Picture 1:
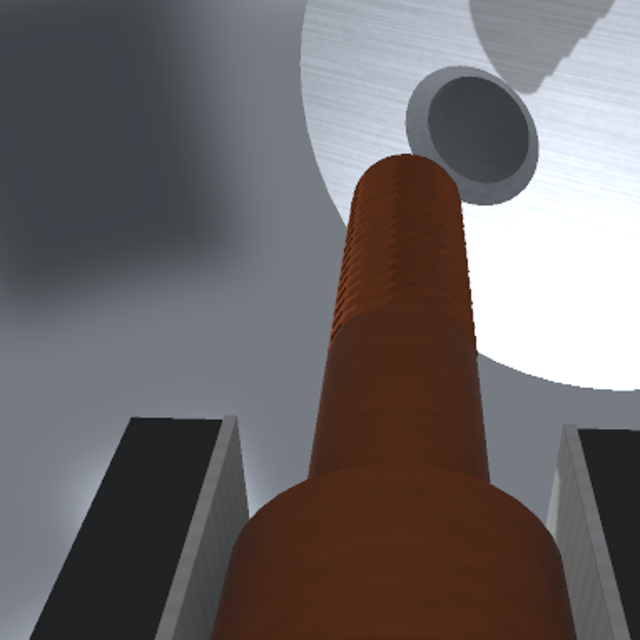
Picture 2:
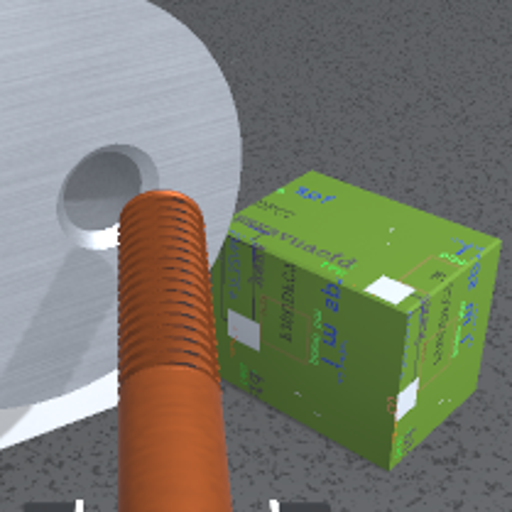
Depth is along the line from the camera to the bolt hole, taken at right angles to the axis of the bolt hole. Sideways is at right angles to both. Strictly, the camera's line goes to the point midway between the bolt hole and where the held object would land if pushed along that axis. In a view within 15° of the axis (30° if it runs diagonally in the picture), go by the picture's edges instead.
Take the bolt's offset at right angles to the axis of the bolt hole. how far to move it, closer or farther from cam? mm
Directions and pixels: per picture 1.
closer, 2 mm
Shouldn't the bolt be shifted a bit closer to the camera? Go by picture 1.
Yes
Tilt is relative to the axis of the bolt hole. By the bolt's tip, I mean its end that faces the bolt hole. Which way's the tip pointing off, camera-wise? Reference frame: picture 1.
Away from the camera.
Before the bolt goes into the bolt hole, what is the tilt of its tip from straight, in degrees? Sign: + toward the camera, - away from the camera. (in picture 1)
-26°
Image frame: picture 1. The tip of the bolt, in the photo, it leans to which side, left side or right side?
left
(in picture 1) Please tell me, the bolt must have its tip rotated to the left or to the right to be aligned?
To the right.
